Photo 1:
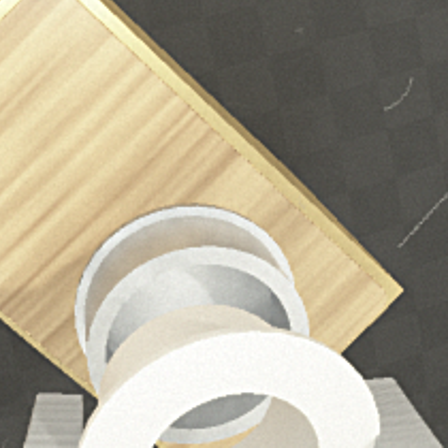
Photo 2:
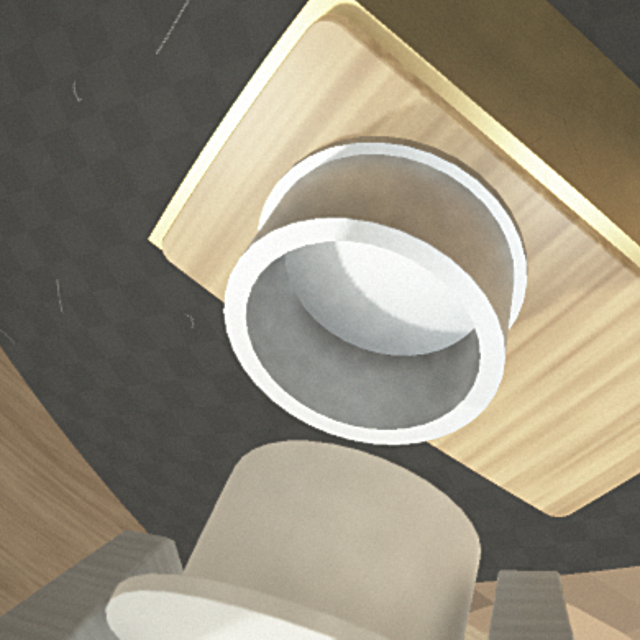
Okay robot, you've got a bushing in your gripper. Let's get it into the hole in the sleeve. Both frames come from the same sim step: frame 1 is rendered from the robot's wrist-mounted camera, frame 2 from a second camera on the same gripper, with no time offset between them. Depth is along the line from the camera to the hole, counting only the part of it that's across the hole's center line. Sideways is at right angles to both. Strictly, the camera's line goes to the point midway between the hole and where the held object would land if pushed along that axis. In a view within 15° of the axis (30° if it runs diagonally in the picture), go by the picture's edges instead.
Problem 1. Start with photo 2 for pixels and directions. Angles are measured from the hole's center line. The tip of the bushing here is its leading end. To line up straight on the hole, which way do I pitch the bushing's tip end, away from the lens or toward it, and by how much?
Away from the lens, 2°
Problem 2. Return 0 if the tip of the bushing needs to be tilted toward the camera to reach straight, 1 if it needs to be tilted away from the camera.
1
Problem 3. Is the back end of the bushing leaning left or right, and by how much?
Left, 3°
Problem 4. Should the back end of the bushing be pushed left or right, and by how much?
Right, 3°
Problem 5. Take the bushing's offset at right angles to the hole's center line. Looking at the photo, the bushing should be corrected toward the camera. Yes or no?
Yes
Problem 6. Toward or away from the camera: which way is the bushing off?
Away from the camera
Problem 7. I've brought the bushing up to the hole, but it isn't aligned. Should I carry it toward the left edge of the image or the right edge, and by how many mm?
The left edge, 6.5 mm
